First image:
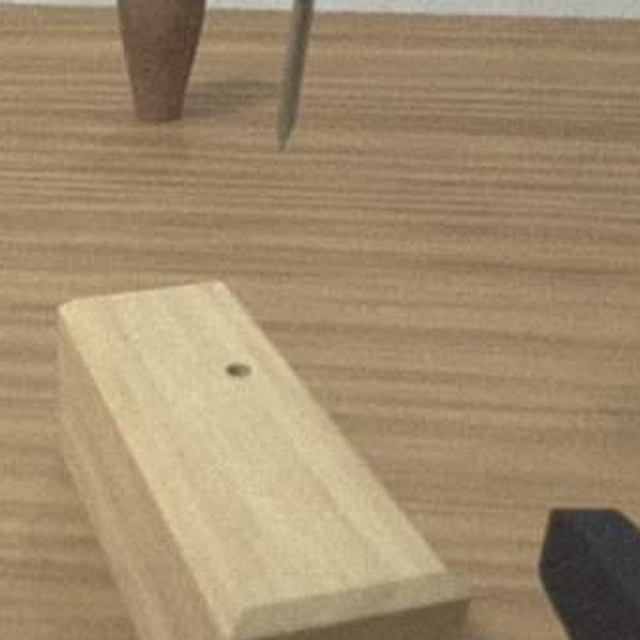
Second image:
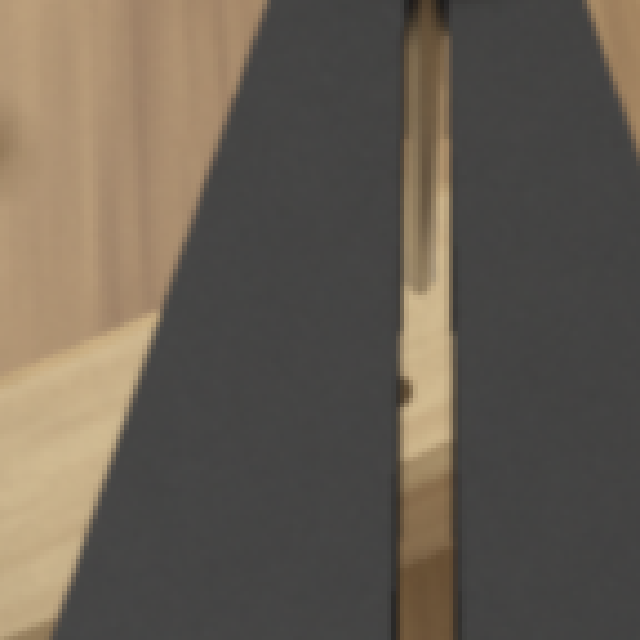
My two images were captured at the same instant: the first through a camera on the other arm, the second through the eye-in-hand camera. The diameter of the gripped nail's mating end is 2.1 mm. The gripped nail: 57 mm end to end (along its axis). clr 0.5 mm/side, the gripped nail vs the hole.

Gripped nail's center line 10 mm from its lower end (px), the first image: (295, 55)
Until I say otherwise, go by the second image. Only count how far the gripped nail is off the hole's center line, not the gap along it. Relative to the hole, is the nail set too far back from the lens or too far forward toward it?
Too far forward toward the lens, 2 mm.
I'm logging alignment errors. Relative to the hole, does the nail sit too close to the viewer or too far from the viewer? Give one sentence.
It sits too close to the viewer.
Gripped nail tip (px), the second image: (419, 294)
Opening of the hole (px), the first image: (239, 370)
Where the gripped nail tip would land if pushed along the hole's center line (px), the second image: (420, 417)
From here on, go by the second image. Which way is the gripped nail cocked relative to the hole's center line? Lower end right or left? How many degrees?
0.6° left
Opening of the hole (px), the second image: (395, 391)
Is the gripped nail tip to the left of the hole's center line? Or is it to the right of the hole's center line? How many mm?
2 mm right
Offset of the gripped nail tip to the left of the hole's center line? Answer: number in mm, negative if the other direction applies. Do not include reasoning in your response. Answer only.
-2
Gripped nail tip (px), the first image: (280, 151)
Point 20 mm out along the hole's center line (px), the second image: (391, 297)
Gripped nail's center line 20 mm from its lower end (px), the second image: (422, 182)
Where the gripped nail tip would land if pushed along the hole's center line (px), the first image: (260, 363)
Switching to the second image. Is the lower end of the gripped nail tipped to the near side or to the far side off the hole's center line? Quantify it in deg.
3.1° to the far side
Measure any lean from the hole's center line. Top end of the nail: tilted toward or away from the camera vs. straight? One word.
toward
